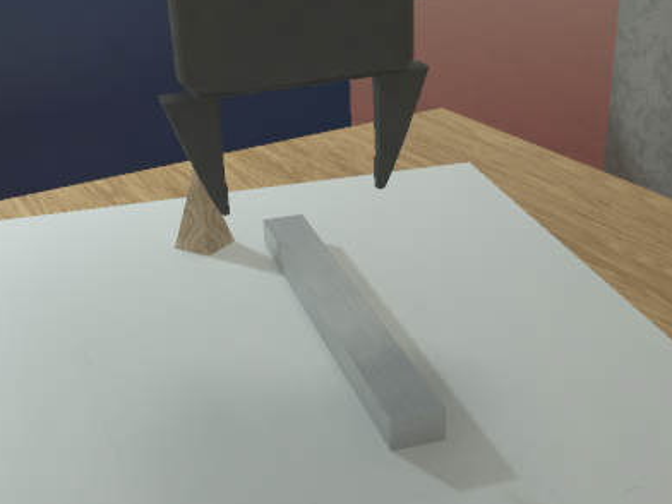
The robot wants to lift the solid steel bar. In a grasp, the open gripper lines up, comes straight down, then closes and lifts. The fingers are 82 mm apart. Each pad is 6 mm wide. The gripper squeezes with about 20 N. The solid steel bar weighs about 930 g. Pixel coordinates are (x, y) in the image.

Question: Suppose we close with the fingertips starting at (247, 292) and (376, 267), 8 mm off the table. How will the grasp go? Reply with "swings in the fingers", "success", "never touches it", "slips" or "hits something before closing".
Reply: swings in the fingers
